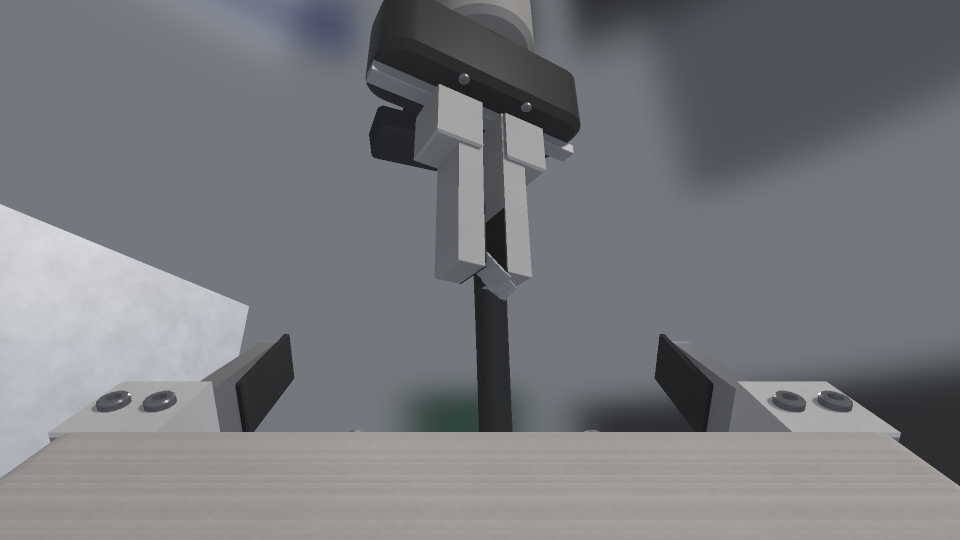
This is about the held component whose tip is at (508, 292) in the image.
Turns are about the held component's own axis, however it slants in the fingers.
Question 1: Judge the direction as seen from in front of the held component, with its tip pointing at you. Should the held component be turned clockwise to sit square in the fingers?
No
